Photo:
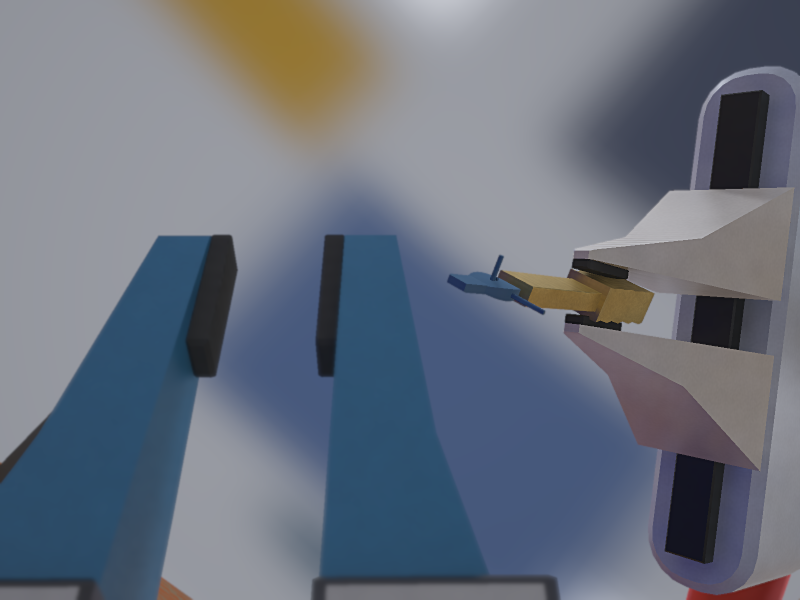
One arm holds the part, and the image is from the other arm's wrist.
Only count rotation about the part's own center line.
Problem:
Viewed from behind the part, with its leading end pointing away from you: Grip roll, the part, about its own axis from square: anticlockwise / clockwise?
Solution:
Anticlockwise
